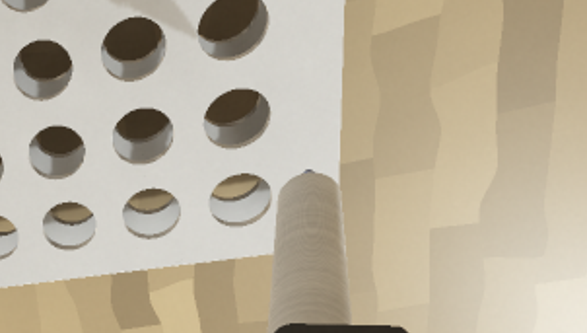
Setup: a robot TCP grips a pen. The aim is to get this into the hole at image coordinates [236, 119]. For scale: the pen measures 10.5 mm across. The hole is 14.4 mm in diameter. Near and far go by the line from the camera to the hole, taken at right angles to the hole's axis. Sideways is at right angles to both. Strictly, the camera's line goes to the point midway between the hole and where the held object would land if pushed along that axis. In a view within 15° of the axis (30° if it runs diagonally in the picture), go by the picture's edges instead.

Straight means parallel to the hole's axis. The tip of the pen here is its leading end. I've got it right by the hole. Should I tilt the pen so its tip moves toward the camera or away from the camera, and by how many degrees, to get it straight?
Tip toward the camera, 6°
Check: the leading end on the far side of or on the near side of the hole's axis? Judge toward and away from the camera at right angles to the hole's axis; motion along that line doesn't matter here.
far side
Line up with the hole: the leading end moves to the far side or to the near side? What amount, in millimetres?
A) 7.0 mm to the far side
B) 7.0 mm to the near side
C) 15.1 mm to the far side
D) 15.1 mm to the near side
B
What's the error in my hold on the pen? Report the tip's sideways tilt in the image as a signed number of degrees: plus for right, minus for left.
8°
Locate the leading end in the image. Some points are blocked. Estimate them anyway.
x=308, y=171
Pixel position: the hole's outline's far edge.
x=248, y=145
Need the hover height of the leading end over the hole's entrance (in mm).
26.5 mm
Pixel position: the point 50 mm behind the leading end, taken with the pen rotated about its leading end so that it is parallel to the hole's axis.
x=371, y=299
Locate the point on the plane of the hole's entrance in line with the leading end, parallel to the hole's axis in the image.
x=286, y=126
